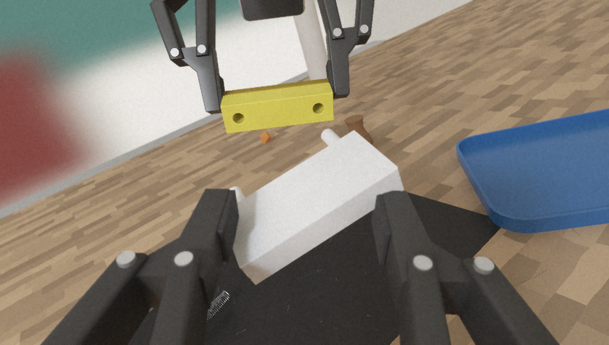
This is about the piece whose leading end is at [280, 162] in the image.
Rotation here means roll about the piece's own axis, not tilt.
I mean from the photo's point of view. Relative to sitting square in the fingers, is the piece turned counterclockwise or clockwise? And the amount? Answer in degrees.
counterclockwise, 23°
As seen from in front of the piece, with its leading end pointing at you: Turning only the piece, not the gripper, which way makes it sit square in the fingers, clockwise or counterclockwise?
counterclockwise
